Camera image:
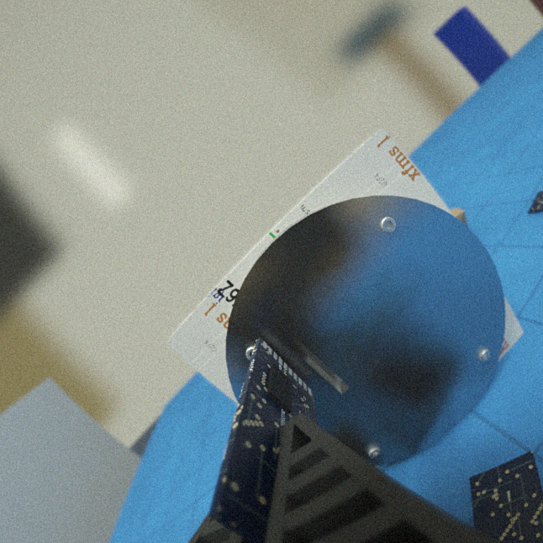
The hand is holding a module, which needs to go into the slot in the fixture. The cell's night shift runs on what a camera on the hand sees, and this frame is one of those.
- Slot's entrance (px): (320, 367)
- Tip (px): (285, 366)
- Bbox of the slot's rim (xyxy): [287, 337, 349, 393]
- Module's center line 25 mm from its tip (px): (284, 419)
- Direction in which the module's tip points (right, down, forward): [-0.01, -0.21, 0.98]
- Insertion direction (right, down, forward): [-0.05, -0.25, 0.97]
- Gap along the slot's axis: 2.7 mm
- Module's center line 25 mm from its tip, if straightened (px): (289, 422)
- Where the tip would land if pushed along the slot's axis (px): (284, 362)
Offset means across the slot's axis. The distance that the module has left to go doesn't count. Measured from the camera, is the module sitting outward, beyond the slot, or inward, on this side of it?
Inward
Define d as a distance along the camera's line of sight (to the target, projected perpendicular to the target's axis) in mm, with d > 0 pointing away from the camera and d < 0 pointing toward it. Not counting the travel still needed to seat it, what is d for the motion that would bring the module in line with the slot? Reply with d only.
3.5
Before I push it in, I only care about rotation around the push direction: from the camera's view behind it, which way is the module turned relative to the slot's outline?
Clockwise
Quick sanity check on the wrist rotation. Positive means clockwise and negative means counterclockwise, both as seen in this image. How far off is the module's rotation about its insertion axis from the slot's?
4°
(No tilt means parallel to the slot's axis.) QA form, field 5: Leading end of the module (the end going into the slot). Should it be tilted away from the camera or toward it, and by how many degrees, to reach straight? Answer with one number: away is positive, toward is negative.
-3°
